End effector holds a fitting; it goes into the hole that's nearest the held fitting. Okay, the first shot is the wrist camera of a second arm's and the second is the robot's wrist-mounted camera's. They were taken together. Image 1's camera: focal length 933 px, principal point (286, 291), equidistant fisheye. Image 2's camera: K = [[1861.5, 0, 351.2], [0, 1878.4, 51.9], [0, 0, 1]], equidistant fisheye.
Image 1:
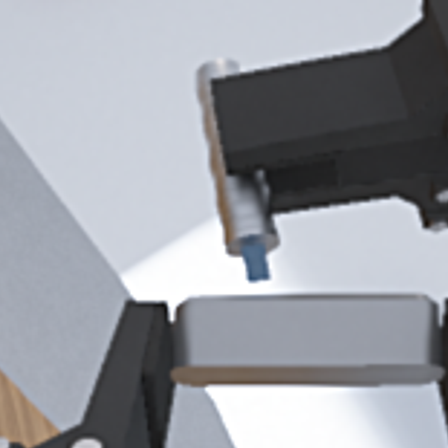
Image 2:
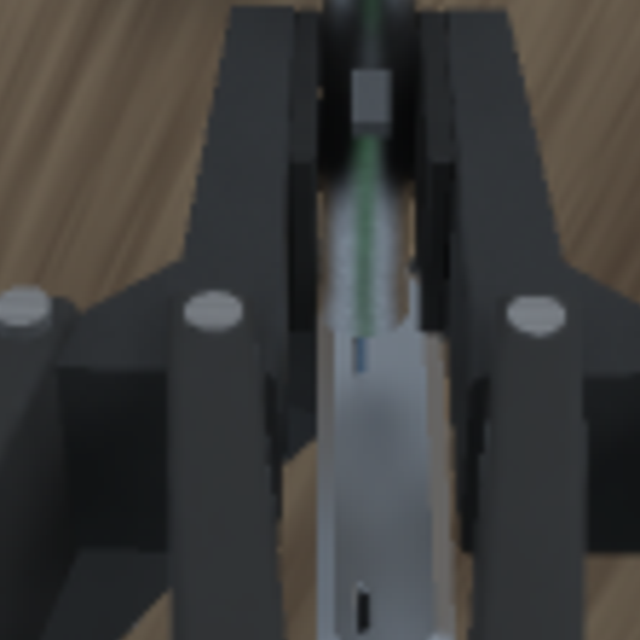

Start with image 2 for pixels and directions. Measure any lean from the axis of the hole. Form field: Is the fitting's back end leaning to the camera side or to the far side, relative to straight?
The back end leans 11° to the far side.

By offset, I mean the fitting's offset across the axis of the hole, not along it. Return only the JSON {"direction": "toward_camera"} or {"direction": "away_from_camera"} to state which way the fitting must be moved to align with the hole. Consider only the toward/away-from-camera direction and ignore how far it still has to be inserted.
{"direction": "away_from_camera"}

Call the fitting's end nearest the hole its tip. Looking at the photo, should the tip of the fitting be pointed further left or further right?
It should be pointed further right.
